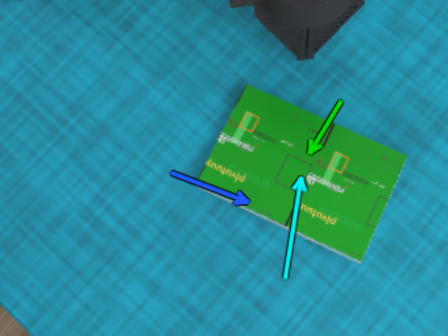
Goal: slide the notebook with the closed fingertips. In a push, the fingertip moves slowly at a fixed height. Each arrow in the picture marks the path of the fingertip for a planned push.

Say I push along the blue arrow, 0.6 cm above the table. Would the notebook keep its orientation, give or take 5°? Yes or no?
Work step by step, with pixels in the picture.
The push goes from (172, 173) to (247, 201).
In the picture, it goes mostly right.
The center of mass is at (301, 171).
The push's line passes below the center of mass.
Pushing right, below the center of mass, turns it counterclockwise.
Answer: No
